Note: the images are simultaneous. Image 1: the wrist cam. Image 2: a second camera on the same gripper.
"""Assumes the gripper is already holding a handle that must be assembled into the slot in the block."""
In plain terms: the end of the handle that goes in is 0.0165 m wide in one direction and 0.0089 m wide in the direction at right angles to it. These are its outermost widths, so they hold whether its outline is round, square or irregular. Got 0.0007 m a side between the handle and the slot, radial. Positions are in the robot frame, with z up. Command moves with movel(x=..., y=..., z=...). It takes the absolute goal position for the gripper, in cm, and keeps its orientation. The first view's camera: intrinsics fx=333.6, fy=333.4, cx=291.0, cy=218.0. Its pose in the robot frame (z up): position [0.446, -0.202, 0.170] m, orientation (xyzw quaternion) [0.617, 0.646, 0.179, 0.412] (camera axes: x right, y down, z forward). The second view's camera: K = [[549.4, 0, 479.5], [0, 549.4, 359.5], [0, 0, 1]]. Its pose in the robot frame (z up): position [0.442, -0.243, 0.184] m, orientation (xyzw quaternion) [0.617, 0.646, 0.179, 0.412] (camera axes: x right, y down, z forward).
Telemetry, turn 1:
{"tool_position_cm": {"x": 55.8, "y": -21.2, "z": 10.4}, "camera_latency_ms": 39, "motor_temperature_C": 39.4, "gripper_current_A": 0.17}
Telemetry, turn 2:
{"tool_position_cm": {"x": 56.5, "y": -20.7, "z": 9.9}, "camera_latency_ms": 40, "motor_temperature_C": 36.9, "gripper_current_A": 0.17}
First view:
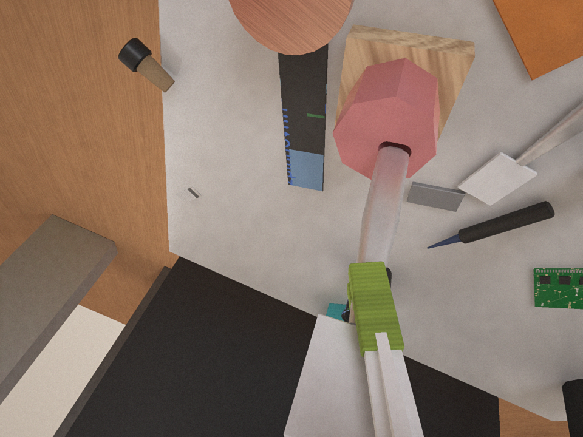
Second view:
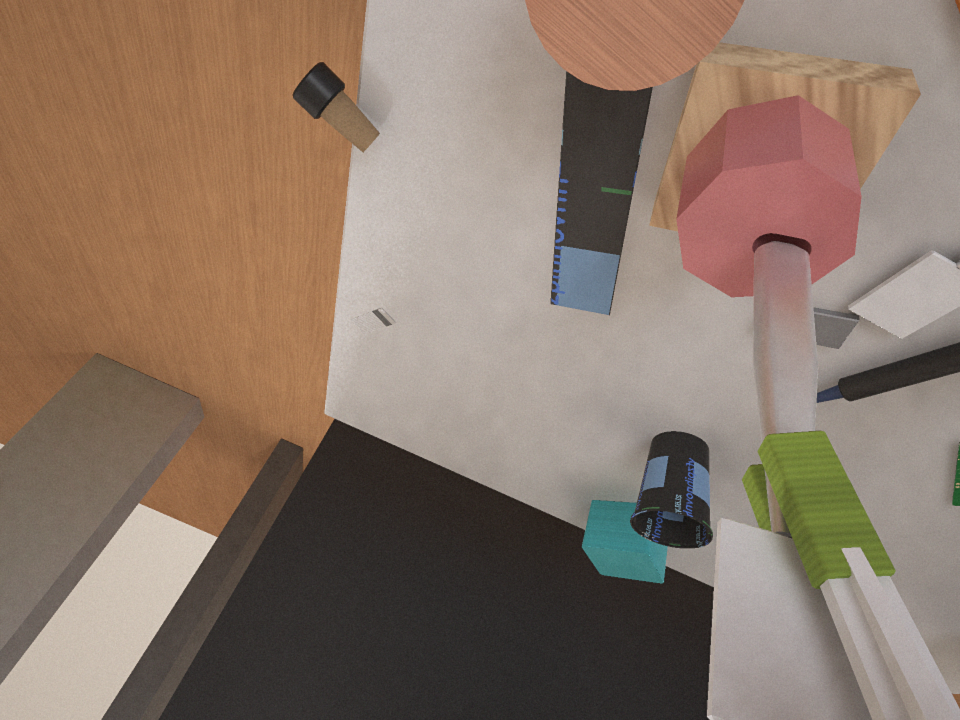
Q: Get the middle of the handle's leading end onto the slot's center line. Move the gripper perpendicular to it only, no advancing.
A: movel(x=56.5, y=-20.7, z=9.9)
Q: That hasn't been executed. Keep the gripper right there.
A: movel(x=56.5, y=-20.7, z=9.9)
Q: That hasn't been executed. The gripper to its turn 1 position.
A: movel(x=55.8, y=-21.2, z=10.4)
